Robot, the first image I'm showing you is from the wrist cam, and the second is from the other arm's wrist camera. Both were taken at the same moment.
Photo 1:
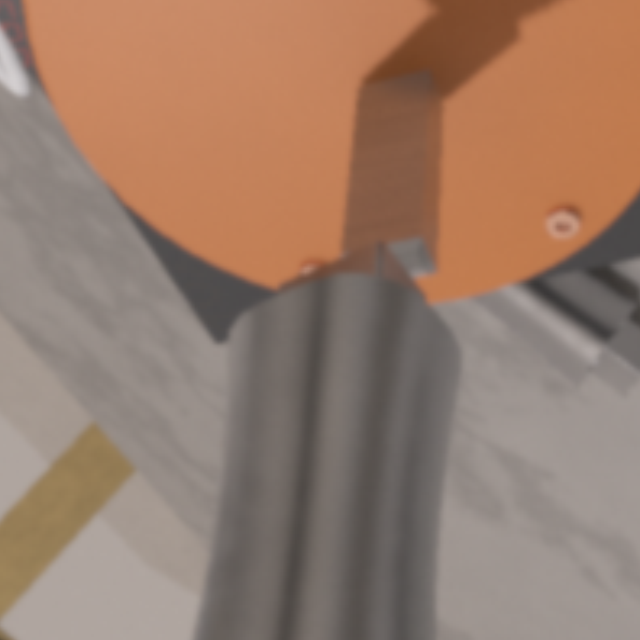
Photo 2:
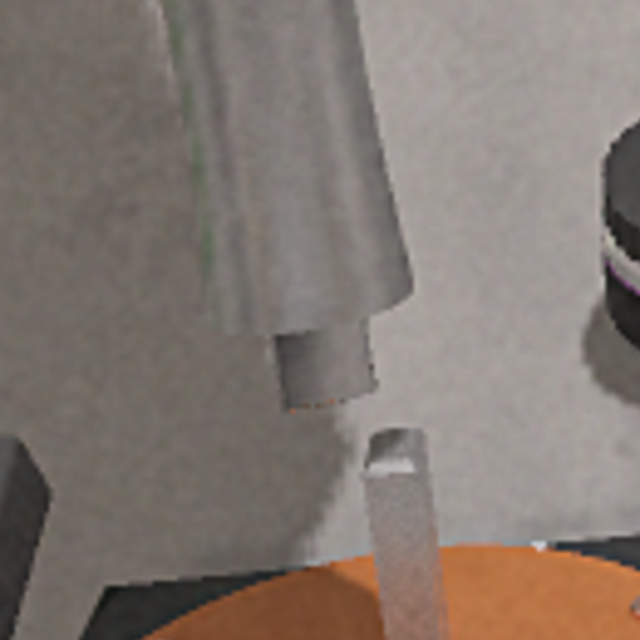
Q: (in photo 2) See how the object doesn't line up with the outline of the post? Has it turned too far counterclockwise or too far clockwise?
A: counterclockwise
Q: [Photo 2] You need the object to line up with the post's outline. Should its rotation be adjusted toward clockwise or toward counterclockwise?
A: It should be adjusted toward clockwise.
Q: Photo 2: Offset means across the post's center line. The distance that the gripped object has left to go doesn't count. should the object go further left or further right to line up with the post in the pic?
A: further right
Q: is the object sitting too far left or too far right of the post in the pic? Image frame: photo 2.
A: too far left
